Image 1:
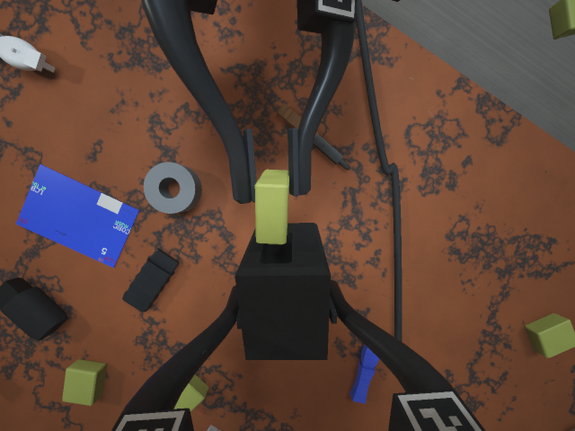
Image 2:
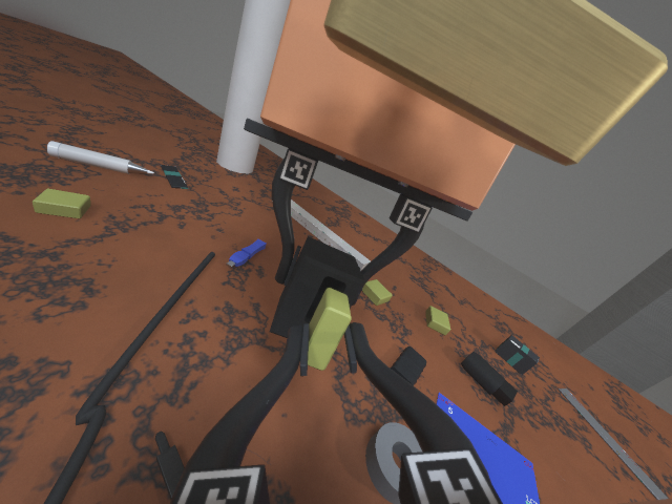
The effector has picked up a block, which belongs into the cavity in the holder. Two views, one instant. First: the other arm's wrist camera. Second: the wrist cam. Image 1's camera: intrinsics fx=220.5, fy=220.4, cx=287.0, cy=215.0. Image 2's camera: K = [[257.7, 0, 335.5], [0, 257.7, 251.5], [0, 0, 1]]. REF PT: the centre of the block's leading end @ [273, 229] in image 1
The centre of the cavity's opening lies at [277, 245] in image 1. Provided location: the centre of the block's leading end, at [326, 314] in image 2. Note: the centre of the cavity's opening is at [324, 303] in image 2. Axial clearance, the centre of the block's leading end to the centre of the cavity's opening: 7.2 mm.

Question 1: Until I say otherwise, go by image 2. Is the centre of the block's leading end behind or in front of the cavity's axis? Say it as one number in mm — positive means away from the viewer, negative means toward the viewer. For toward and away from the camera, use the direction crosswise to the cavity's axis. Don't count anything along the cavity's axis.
3
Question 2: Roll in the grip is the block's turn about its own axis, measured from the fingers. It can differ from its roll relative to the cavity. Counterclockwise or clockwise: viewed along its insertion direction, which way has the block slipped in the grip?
It has slipped clockwise in the grip.
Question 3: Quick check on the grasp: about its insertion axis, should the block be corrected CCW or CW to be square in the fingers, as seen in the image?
CCW
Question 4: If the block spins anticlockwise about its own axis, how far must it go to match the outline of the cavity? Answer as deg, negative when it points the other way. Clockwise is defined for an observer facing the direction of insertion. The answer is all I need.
-0.2
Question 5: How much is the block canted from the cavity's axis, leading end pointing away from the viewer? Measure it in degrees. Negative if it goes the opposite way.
4.2
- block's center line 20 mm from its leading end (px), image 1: [274, 187]
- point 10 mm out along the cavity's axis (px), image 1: [276, 225]
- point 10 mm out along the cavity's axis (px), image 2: [325, 312]
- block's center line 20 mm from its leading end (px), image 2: [325, 334]
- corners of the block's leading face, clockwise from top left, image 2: [328, 288], [346, 296], [324, 340], [306, 333]
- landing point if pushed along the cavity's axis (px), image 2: [325, 308]
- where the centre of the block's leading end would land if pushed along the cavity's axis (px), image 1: [274, 243]
